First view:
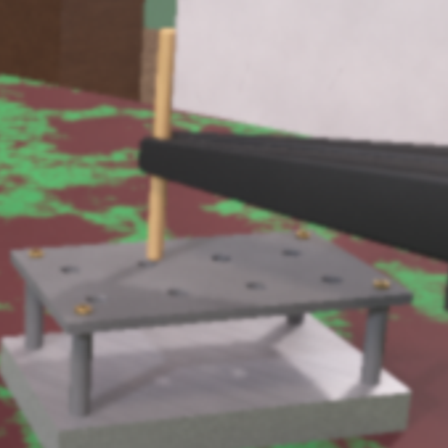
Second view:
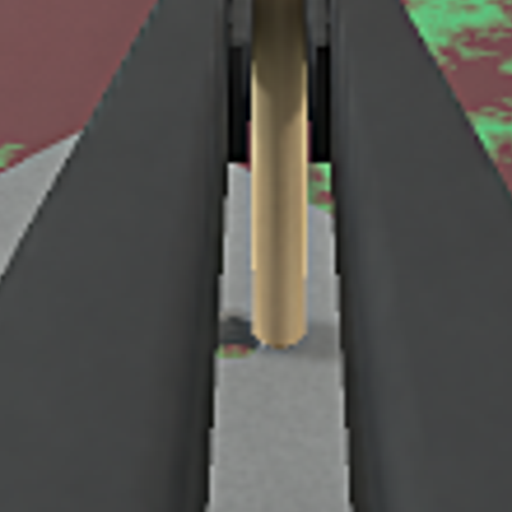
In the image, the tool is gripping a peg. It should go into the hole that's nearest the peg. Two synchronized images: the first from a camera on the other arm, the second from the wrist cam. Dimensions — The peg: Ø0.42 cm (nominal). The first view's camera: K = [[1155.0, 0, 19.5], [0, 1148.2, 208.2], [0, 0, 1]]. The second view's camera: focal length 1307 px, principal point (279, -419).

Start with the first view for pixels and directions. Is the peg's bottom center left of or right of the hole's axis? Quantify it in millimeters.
Right, 1.9 mm
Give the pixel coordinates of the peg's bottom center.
(154, 259)
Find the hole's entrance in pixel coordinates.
(147, 263)
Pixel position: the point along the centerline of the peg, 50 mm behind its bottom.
(165, 70)
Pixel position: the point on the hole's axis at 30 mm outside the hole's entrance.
(153, 151)
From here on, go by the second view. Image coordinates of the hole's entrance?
(232, 333)
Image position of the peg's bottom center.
(279, 335)
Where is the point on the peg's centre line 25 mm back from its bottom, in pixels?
(279, 38)
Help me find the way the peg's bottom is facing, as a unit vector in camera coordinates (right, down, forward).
[0.00, 0.99, 0.13]
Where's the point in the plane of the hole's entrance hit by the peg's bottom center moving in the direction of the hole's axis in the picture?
(279, 336)
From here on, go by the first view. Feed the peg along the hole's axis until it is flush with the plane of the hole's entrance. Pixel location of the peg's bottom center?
(154, 260)
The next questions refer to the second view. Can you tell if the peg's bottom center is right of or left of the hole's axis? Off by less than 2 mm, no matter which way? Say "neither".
Right
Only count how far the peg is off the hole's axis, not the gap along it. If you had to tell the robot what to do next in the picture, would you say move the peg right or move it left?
I'd say move it left.
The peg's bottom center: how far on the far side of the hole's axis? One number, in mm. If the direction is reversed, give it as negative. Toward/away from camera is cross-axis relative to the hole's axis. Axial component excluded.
-0.4
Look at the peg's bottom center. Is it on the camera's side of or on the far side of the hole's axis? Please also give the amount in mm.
Camera's side, 0.4 mm
